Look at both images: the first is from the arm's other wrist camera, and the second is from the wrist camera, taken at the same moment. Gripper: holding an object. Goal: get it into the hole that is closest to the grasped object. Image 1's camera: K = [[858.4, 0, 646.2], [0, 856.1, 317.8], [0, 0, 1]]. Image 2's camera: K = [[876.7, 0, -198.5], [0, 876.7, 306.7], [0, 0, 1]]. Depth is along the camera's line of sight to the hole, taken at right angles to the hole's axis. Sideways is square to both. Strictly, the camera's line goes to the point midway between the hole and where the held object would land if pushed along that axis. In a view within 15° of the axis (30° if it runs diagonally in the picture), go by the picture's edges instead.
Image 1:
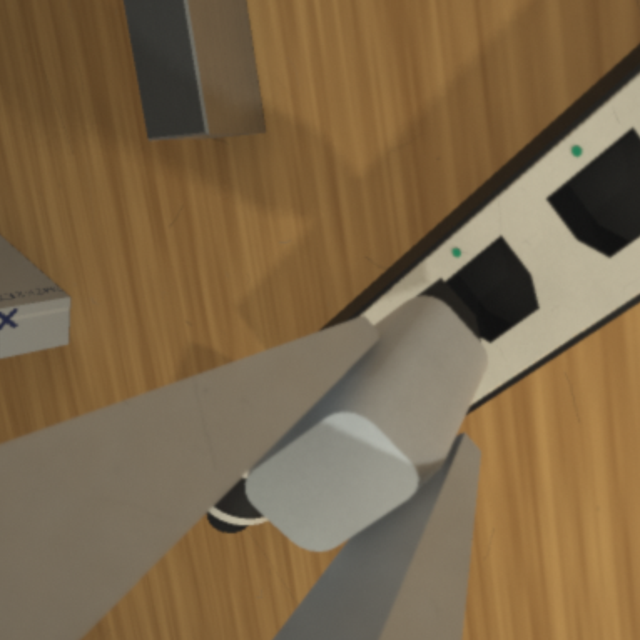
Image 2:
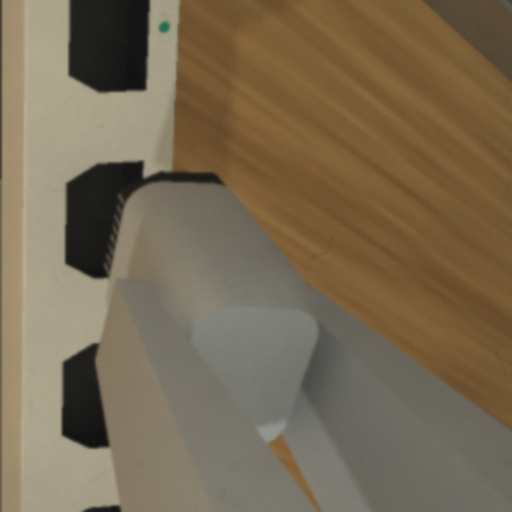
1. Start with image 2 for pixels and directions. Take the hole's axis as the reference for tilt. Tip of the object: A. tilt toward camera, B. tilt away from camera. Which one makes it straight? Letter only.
A
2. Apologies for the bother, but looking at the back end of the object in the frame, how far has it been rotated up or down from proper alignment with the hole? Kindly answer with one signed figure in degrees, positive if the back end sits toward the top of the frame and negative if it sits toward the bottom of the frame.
-21°
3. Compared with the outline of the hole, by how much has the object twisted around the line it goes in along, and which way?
Clockwise, 3°.
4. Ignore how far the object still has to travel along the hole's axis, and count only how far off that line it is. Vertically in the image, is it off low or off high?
High
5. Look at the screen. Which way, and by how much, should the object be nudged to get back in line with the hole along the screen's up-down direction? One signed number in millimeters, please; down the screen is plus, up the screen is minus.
+1 mm
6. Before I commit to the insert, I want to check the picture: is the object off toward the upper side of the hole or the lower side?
It's off toward the upper side in the picture.
